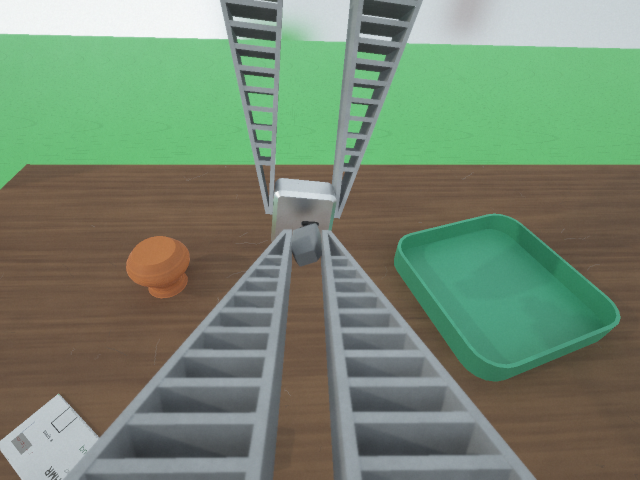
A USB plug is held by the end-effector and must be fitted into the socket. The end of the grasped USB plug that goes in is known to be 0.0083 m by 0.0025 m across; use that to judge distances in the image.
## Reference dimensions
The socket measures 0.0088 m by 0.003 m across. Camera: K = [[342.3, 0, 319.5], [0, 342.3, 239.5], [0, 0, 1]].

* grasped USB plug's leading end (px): (307, 227)
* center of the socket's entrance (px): (310, 224)
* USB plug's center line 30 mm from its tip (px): (306, 257)
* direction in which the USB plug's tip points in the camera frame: [-0.03, -0.42, 0.91]
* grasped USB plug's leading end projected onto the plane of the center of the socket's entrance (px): (306, 218)
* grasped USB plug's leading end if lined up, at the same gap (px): (311, 232)

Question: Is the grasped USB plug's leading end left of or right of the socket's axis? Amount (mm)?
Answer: left, 1.6 mm

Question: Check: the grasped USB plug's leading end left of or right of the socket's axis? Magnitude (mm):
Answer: left, 1.6 mm

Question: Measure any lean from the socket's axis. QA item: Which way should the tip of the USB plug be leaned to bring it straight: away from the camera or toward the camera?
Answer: The tip should be leaned 9° toward the camera.

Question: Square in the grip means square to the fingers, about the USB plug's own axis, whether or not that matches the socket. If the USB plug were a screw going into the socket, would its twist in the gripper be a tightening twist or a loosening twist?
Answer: It would be a loosening twist of 20 degrees.

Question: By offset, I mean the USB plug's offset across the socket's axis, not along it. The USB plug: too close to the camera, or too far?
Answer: Too close

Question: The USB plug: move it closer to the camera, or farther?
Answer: Farther

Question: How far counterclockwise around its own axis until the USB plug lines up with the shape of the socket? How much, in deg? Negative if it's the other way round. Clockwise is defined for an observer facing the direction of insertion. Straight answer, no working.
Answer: -26

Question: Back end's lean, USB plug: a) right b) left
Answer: b

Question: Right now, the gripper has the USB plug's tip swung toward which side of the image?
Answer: Right
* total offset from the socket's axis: 3.5 mm
